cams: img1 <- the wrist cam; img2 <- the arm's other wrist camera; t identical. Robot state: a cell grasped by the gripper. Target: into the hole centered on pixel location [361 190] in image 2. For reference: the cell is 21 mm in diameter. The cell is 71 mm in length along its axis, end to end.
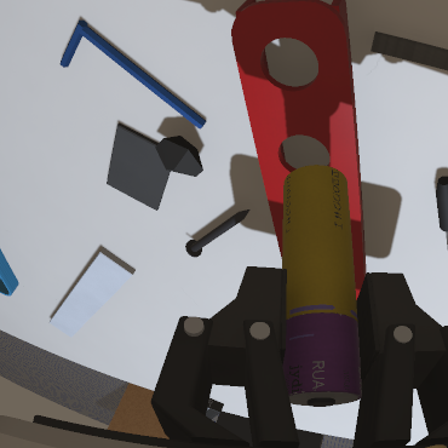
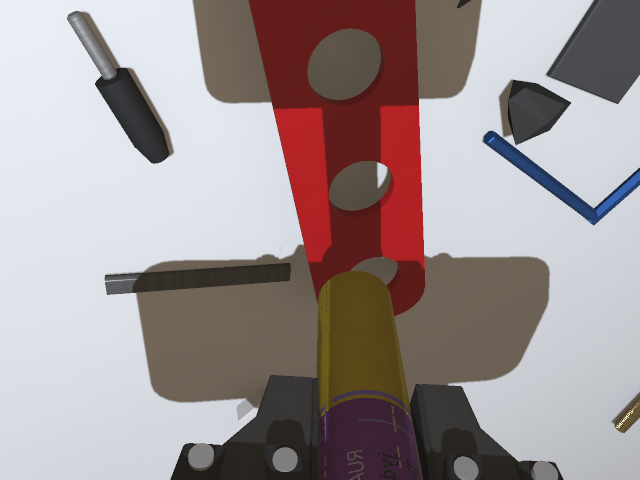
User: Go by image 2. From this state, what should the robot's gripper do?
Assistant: Tilt the cell's back end 9° right and 16° to the far side, pivoting on its tip. Shift the cell 15 mm right and 11 mm to the near side. Then slide it straight in.
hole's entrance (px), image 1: (303, 156)
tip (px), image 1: (315, 184)
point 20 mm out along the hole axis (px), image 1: (292, 189)
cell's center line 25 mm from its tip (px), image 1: (317, 250)
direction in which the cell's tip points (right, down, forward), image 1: [0.00, -0.76, 0.65]
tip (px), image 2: (354, 300)
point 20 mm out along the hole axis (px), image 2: (381, 228)
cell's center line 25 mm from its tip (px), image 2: (358, 358)
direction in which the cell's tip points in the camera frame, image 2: [0.00, -0.47, 0.88]
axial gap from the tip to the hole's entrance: 32 mm
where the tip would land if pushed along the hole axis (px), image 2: (328, 232)
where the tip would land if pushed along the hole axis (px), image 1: (332, 129)
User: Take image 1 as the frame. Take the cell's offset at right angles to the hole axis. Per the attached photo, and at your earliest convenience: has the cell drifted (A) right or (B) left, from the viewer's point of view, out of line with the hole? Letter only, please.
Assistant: A
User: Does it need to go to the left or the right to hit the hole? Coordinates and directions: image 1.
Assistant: left
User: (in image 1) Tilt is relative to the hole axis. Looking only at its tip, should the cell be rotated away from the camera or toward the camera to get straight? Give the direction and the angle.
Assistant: Away from the camera, 9°
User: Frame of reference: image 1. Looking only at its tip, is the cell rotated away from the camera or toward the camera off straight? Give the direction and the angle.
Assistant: Toward the camera, 9°
